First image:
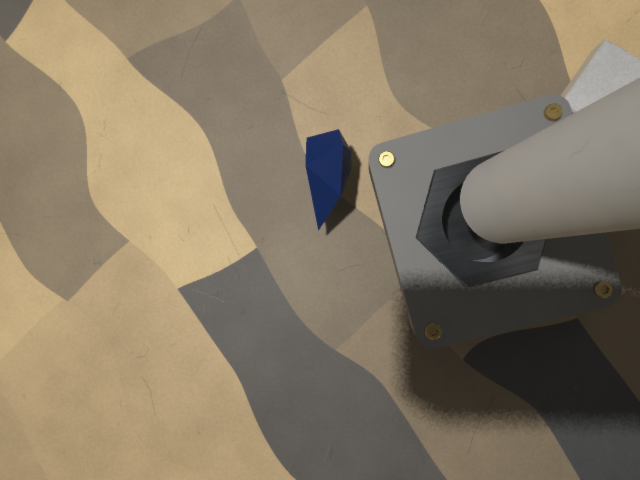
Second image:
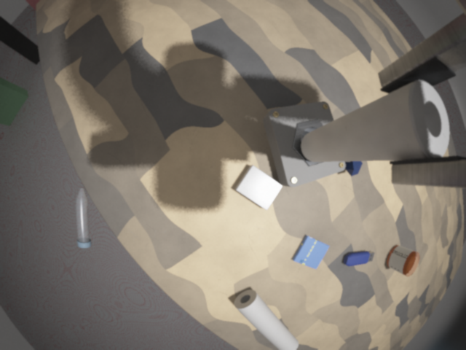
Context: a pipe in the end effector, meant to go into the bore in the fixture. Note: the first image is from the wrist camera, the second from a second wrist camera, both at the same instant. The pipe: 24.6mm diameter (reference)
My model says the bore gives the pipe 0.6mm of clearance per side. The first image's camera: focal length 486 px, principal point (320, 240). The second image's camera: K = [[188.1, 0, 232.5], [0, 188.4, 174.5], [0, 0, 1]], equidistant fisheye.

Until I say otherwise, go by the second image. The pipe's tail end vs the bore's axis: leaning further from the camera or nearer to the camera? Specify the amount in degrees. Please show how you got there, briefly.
Tip at (315, 146)
50 mm back along its center line: (346, 139)
If it were straight, that would be at (357, 135)
The difference has a component of 10.5 px nearer to the camera
At about 1.2 px/mm, that's 10.5 / 1.2 = 8.8 mm
Its tail end leans asin(8.8 / 50) = 10° that way, so its tip points further from the camera
So: Nearer, 10 deg

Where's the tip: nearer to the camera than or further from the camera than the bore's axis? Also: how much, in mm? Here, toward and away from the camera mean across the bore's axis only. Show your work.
The second image: tip at (315, 146), bore at (314, 141)
The first image: tip at (502, 200), bore at (485, 219)
Let g be the gap along the axis, d the offset away from the second image's camera, and s the offset downward in the second image
s ≈ 3.9 mm
In the second image it looks -0.6 mm out along the axis: 0.53 g + 0.85 d - 0.02 s = -0.6
In the first image it looks 5.2 mm out along the axis: 0.23 g - 0.97 d - 0.12 s = 5.2
Solving: g = 6.1 mm, d = -4.4 mm
So: Nearer, 4.4 mm

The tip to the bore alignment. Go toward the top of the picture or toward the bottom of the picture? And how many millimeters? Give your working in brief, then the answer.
Tip at (315, 146), bore at (314, 141)
Gap along the axis ≈ 6.0 mm
Pushed straight in, it lands at (311, 147)
Its miss has a component of 4.7 px toward the bottom of the picture
Scale that way ≈ 1.2 px/mm
Offset = 4.7 / 1.2 = 3.9 mm
So: Up, 3.9 mm

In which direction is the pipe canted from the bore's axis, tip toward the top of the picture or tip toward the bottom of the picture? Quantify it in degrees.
0 deg
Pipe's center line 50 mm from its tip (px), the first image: (620, 163)
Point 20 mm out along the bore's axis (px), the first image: (504, 215)
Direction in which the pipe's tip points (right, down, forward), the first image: [-0.07, 0.06, 1.00]
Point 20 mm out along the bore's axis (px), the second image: (327, 137)
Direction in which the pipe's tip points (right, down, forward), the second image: [0.07, -0.06, 1.00]
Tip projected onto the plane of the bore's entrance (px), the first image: (496, 202)

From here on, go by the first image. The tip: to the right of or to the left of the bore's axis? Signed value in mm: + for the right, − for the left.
+3.1
